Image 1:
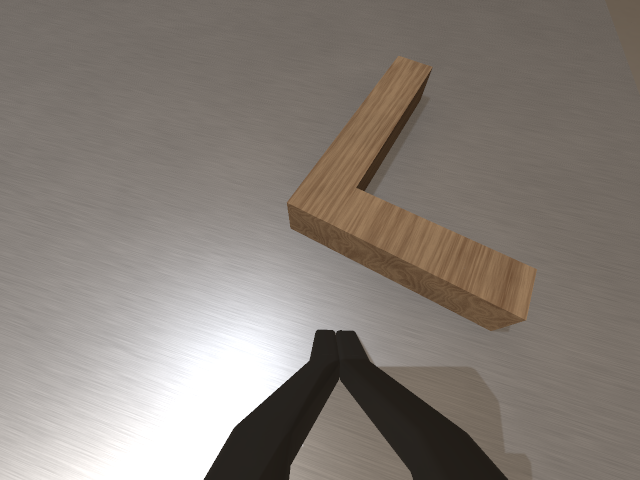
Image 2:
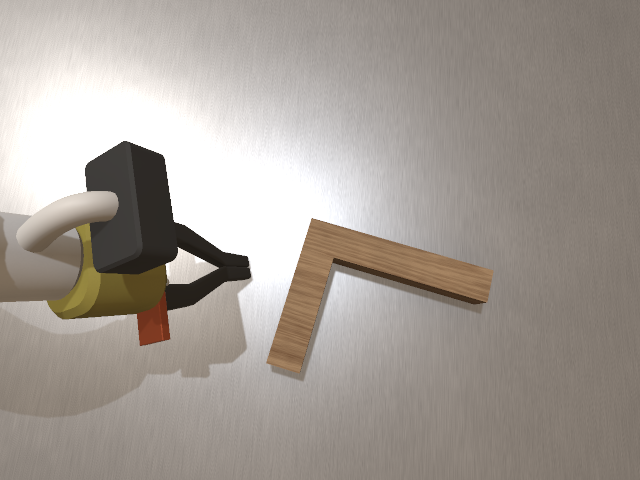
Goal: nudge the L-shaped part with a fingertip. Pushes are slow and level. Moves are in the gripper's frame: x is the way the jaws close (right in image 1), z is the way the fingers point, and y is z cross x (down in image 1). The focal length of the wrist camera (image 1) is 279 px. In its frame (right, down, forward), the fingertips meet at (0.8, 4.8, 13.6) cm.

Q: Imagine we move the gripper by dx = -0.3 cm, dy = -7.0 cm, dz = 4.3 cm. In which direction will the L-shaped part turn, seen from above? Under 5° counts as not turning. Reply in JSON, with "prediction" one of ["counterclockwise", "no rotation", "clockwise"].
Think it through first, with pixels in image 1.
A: The push goes from (335, 339) to (330, 200).
In image 1, it goes mostly up.
The center of mass is at (385, 178). Projected to the push's height, it's at (382, 186).
The push's line passes left of the center of mass.
Pushing up, left of the center of mass, turns it clockwise.
Answer: {"prediction": "clockwise"}
